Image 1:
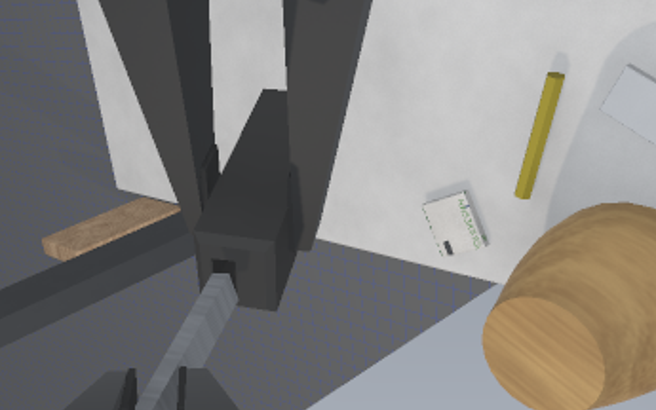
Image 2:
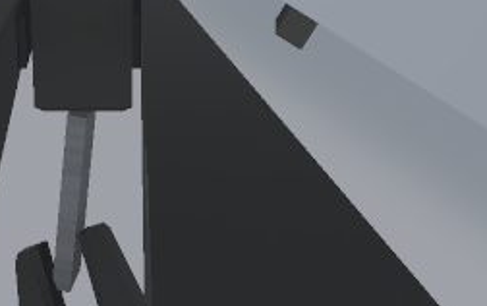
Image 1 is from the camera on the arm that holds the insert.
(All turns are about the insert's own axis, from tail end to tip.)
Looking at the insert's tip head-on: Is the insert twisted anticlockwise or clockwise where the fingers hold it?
Clockwise
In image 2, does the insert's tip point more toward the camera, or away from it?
Toward
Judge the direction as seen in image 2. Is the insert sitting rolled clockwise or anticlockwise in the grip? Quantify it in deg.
Clockwise, 17°
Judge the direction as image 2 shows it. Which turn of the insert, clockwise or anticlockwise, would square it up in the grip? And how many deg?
Anticlockwise, 17°
